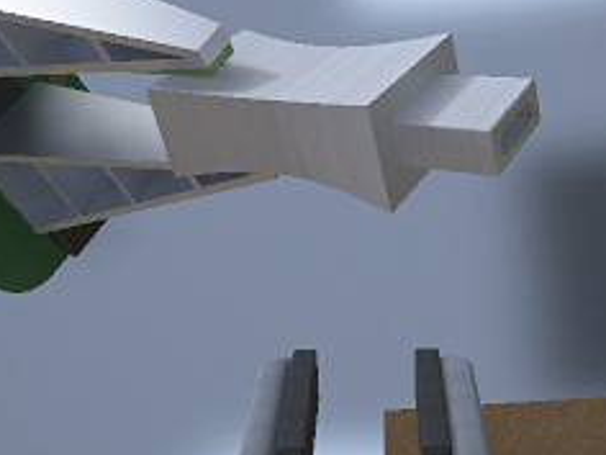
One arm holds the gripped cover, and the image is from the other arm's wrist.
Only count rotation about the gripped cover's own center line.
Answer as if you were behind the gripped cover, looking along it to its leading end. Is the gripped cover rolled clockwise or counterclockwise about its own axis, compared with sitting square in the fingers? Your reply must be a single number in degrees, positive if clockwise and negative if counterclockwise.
-17
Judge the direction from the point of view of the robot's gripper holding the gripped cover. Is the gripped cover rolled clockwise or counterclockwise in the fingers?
Counterclockwise
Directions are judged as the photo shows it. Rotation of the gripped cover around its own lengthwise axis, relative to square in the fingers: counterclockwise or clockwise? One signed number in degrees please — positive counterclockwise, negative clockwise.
-17
